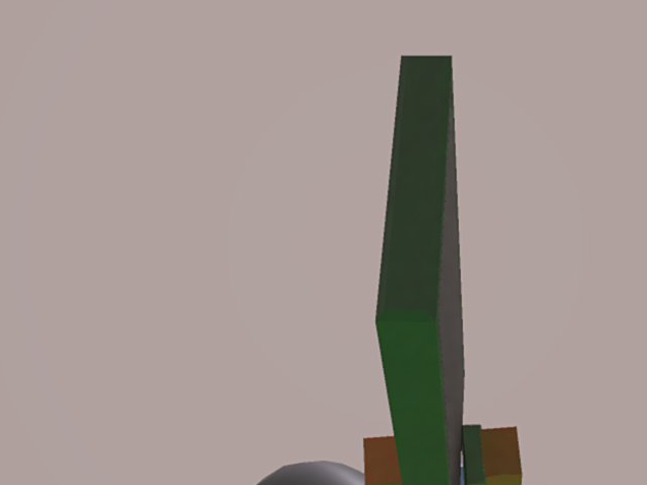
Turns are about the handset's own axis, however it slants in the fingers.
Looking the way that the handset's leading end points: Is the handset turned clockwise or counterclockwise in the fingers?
counterclockwise

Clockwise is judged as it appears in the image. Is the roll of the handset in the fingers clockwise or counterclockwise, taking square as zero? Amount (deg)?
clockwise, 7 deg

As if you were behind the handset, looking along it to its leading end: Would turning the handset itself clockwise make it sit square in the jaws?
yes

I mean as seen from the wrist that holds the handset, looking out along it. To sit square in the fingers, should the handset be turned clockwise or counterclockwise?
clockwise
